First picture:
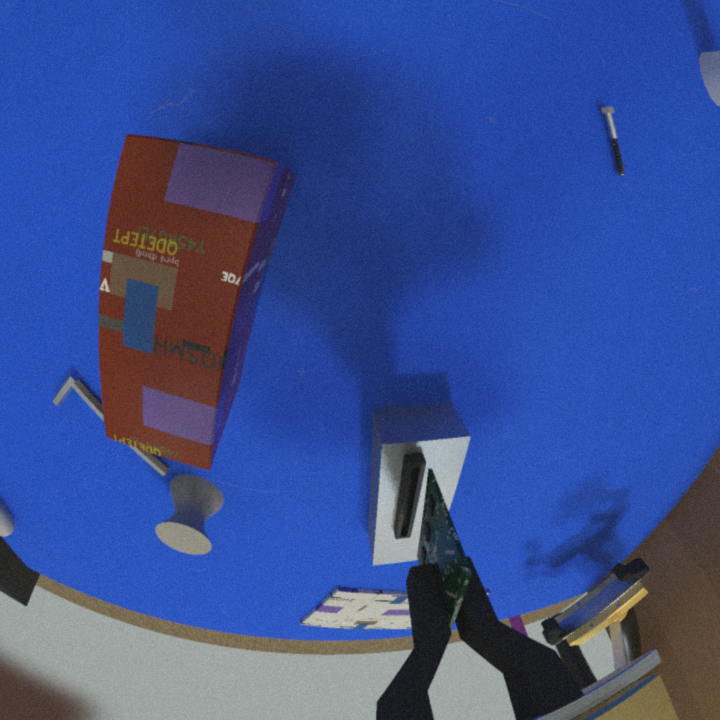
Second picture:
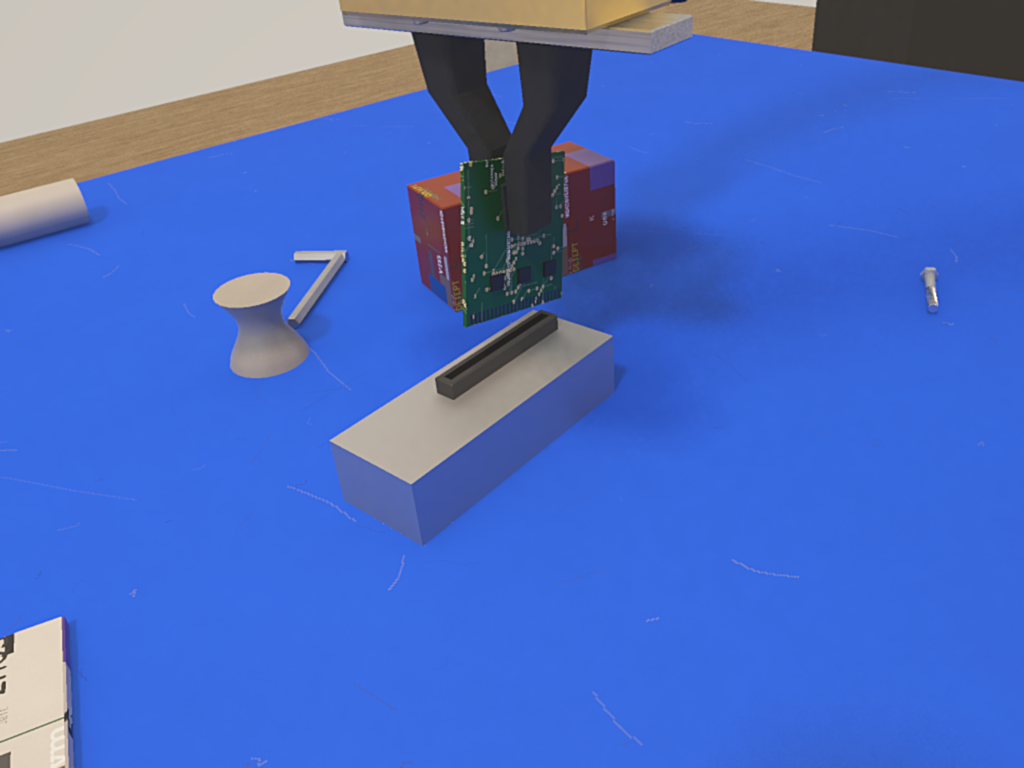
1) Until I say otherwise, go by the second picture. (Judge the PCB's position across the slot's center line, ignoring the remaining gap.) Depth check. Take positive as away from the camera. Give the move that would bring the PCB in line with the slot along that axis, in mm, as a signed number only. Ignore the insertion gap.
-2.3

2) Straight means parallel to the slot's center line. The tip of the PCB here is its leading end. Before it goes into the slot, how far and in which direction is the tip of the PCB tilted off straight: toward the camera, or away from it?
12° toward the camera

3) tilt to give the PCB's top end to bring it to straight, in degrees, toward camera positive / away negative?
+12°

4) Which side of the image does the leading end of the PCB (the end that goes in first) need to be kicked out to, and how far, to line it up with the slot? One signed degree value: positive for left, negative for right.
-5°

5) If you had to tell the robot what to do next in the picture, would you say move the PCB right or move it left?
I'd say move it left.

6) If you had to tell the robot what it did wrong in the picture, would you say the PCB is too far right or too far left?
I'd say it's too far right.
